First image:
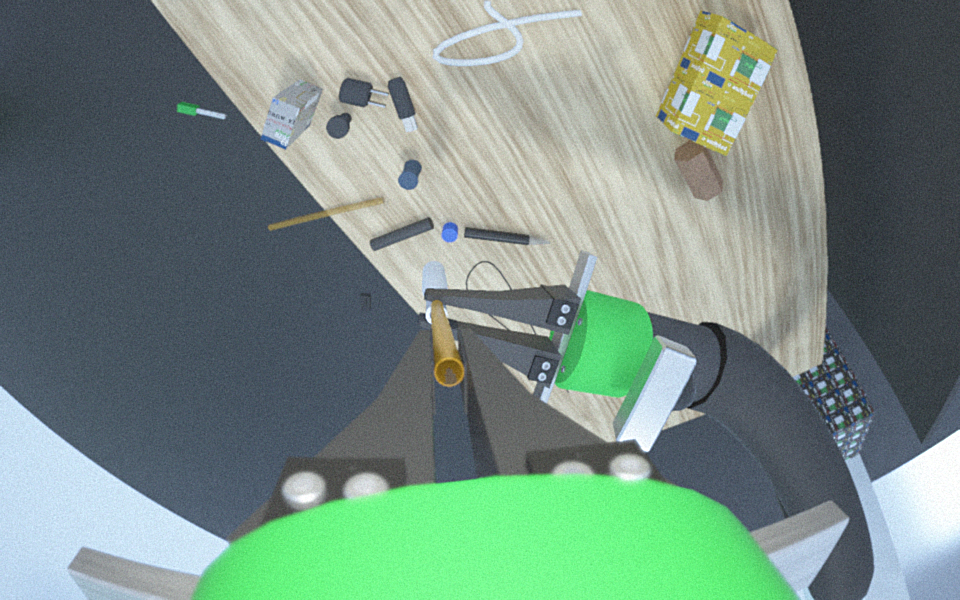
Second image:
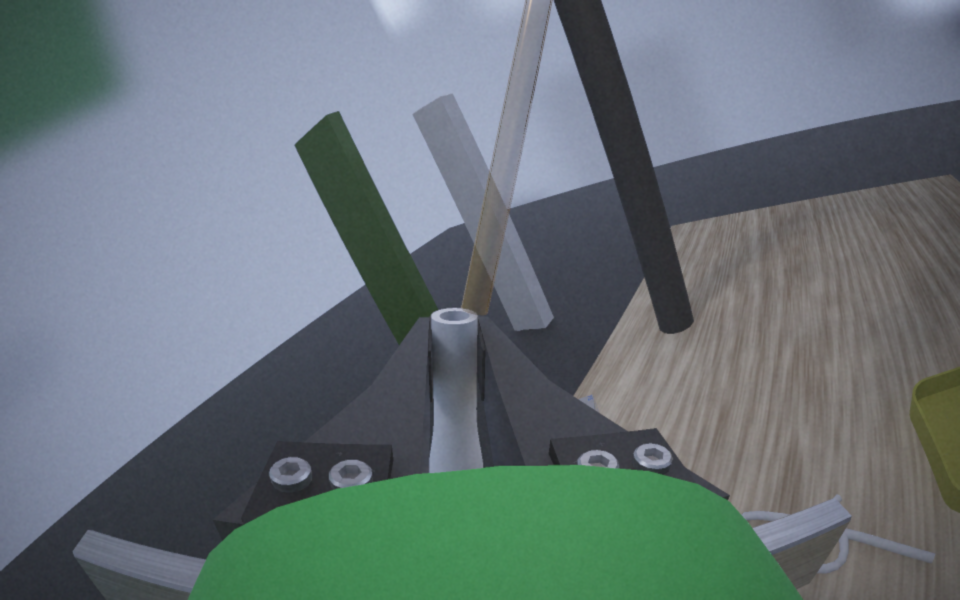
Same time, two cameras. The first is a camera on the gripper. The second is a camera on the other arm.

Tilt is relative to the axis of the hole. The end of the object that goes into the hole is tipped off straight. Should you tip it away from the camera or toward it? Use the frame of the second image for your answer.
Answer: away
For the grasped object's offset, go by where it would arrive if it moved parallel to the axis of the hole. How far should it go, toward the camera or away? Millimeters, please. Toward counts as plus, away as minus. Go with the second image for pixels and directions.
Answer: +1.7 mm
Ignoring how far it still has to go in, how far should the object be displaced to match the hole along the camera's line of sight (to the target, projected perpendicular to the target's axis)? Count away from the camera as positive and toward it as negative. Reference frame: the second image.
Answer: -1.7 mm
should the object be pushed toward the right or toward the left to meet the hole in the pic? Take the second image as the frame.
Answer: toward the left
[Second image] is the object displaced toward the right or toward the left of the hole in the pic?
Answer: toward the right
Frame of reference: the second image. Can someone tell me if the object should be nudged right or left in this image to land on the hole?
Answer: It should be nudged left.
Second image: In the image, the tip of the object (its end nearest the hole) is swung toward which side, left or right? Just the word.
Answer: left
